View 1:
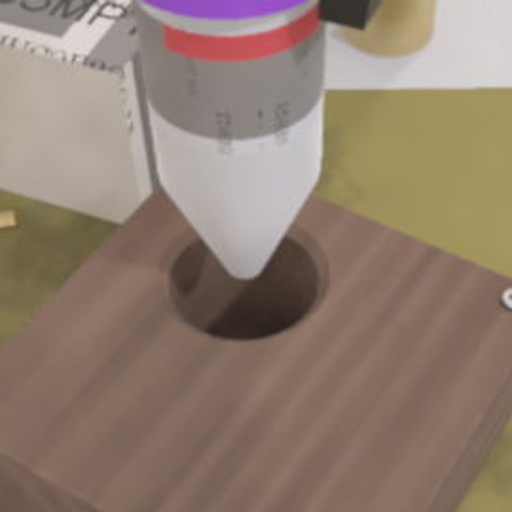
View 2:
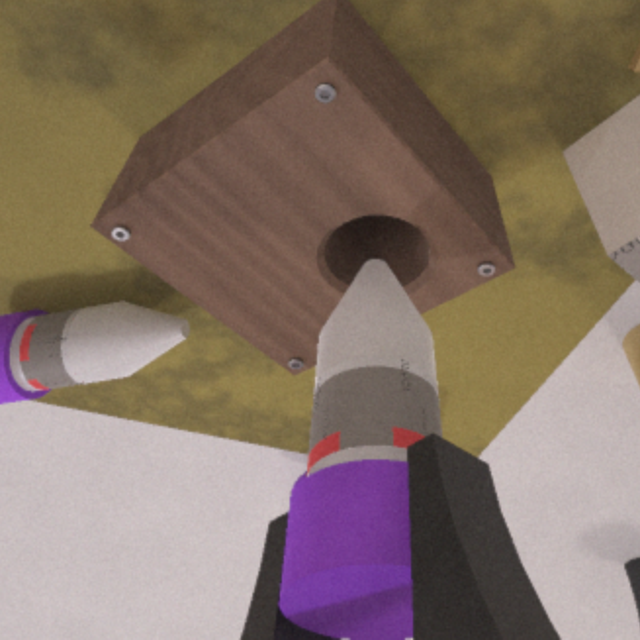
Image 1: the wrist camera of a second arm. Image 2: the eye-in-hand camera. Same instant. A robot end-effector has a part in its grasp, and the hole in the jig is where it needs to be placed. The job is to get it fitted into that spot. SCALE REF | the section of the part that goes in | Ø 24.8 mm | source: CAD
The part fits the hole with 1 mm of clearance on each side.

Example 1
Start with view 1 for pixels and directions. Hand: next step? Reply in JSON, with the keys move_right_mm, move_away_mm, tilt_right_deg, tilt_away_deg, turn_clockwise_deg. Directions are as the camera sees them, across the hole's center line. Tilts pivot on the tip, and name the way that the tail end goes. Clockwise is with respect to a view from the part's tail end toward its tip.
{"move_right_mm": -0.3, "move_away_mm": 0.3, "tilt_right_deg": 0, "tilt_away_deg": 0, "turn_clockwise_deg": 0}

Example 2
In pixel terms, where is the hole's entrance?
(243,273)

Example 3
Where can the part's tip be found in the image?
(244,265)

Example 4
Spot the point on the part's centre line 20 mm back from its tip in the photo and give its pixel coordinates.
(239,175)

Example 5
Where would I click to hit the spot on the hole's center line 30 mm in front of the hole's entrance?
(235,133)

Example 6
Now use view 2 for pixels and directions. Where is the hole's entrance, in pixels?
(377,260)

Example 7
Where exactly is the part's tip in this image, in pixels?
(375,268)

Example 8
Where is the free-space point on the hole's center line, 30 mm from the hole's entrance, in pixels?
(378,363)

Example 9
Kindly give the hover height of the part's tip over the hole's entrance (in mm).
2.5

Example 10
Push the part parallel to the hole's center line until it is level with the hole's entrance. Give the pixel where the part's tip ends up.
(375,260)

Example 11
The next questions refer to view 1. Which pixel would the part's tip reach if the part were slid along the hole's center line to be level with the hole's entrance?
(245,275)

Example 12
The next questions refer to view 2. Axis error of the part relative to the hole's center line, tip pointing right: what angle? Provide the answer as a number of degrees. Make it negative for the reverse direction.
0
